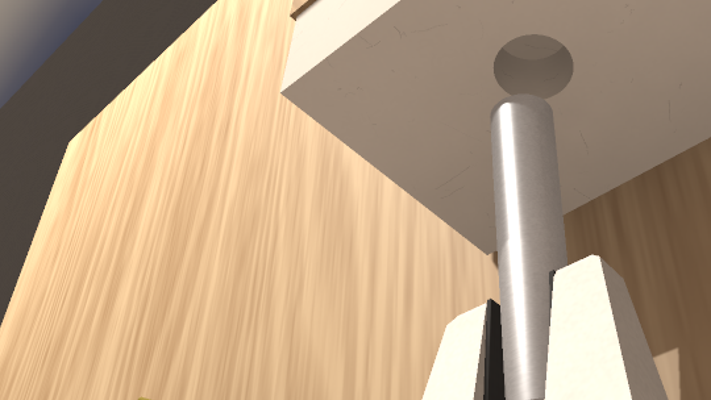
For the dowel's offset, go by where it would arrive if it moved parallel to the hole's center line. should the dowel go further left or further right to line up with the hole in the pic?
further right
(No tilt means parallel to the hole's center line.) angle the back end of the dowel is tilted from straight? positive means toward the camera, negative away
-7°
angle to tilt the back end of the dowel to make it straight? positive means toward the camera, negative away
+7°
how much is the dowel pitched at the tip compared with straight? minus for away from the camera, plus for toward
+7°
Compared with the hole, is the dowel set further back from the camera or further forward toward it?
Further back
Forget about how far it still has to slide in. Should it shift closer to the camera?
Yes
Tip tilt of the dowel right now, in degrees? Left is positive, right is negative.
+3°
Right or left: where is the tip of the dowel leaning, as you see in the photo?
left
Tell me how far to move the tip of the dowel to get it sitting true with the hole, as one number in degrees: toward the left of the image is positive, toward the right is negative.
-3°
